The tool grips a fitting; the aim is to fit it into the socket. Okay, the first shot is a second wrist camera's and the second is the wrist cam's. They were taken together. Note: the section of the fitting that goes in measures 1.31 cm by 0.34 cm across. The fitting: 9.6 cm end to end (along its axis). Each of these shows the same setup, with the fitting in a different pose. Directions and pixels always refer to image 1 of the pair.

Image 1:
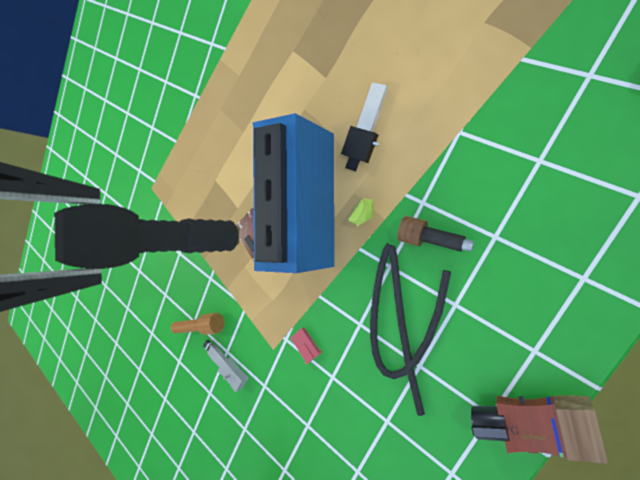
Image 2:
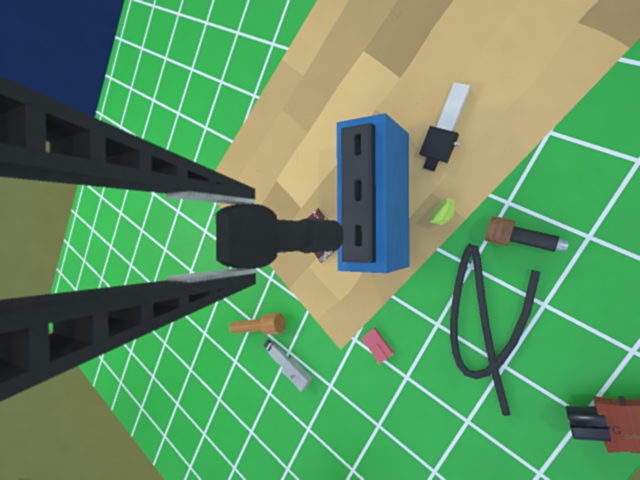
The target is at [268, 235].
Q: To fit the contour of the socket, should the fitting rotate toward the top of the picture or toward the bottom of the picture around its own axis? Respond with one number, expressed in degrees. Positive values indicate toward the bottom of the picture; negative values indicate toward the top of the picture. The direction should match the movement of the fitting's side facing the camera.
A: 0
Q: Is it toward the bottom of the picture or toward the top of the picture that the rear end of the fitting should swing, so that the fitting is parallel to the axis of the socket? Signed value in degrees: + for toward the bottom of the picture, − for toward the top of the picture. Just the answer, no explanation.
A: 0
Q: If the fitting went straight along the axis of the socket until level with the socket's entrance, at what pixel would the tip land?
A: [268, 235]

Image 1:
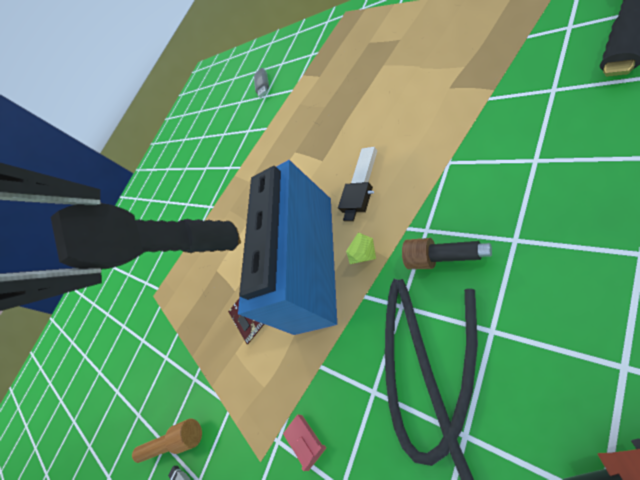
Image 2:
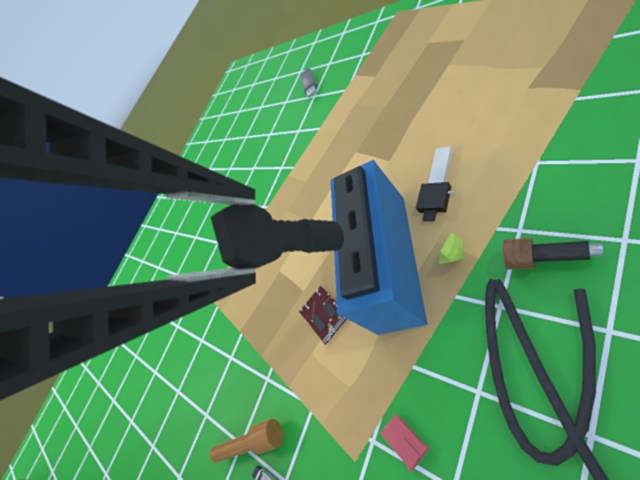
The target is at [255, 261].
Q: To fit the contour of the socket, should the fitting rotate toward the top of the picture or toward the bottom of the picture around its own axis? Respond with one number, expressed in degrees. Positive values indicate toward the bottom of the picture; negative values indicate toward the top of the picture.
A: 2
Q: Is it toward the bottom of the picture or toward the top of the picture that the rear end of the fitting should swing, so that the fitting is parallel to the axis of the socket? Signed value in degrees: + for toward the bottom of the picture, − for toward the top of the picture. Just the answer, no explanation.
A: -21
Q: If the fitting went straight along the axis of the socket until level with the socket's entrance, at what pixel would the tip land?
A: [252, 244]

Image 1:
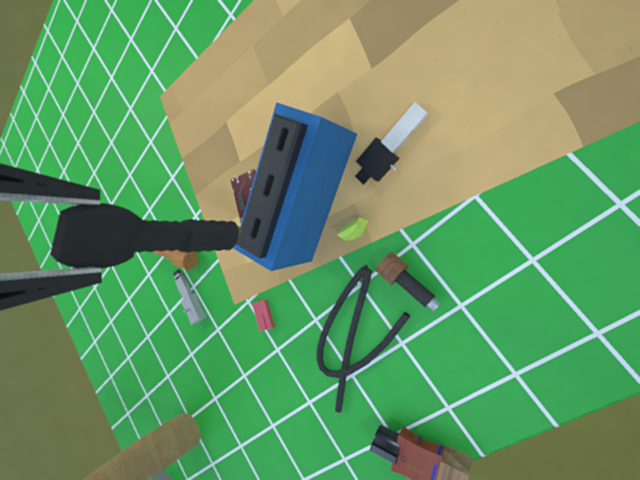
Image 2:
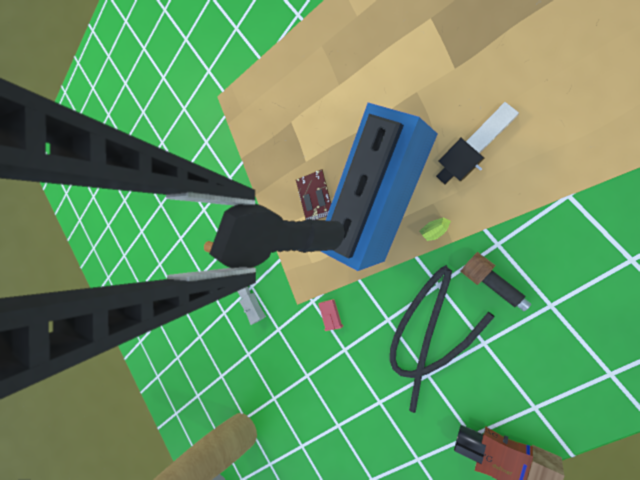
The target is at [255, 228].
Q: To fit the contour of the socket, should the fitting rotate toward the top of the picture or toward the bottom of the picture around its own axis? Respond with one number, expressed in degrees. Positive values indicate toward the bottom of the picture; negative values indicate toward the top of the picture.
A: -3
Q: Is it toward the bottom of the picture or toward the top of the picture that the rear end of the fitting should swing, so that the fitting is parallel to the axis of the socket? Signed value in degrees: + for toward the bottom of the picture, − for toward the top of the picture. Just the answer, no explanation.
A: 3
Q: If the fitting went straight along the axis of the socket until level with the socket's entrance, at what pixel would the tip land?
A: [264, 233]

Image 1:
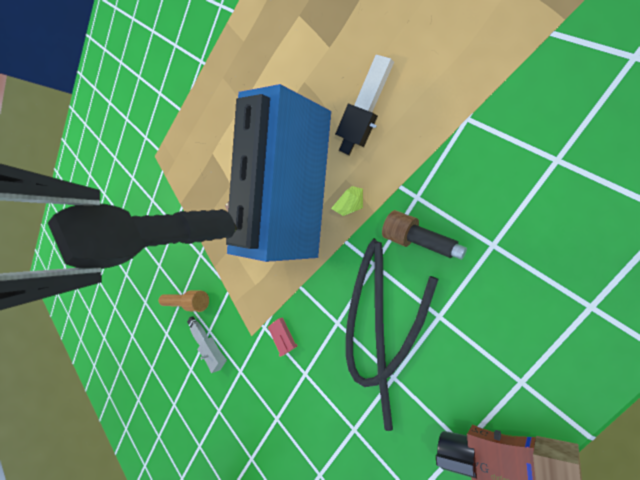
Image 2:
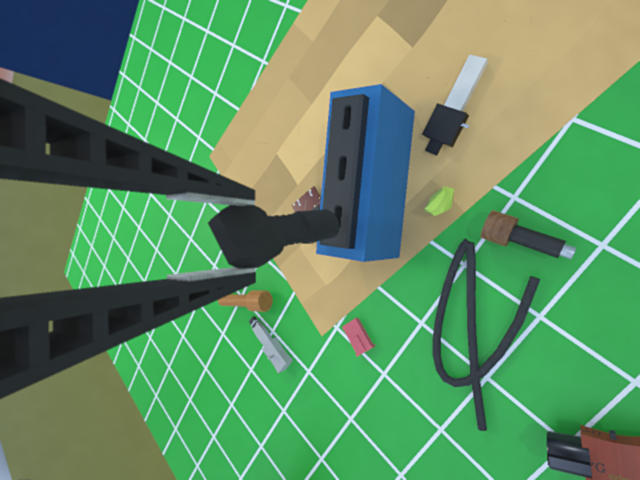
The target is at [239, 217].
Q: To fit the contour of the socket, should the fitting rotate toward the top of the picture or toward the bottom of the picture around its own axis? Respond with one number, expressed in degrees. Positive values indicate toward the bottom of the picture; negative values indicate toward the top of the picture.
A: 36
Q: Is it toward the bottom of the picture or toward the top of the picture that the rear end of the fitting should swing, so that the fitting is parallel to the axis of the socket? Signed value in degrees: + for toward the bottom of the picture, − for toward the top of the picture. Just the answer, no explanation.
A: -5
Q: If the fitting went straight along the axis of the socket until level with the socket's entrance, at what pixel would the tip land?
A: [240, 223]
